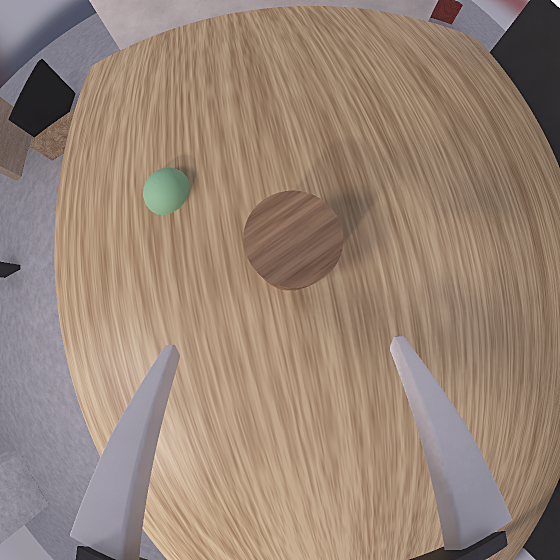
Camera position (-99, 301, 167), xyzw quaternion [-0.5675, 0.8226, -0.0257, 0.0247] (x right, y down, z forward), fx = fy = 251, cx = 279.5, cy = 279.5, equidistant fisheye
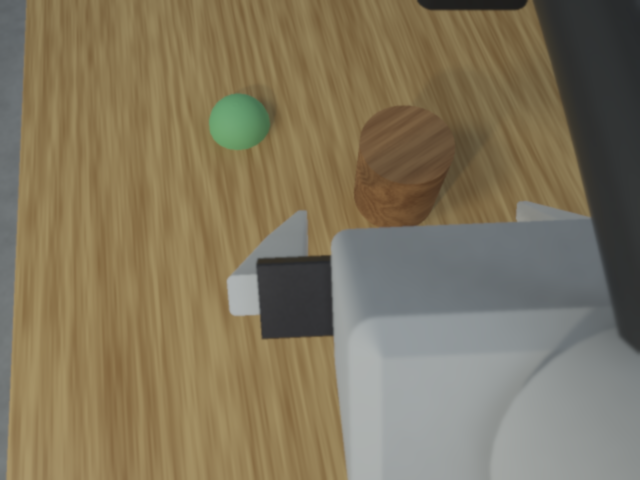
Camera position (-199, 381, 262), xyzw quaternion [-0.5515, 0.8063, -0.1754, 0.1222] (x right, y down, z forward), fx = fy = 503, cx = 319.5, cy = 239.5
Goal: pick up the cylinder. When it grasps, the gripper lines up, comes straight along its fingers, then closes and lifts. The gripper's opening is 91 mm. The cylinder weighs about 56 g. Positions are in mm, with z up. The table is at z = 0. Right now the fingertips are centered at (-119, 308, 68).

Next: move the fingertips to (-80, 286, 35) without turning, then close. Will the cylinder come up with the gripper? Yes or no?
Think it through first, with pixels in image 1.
Open fingertips: (212, 258) and (375, 252)
Their height above the table: 35 mm
Way in: clear.
The fingers overlap it by 25 mm from their tips.
Width at the pads: 47 mm
Once gripped, the pads press on it about 10° from head-on.
Weight: about 56 g
Center of mass: (291, 247)
The pads can hold that.
Answer: Yes
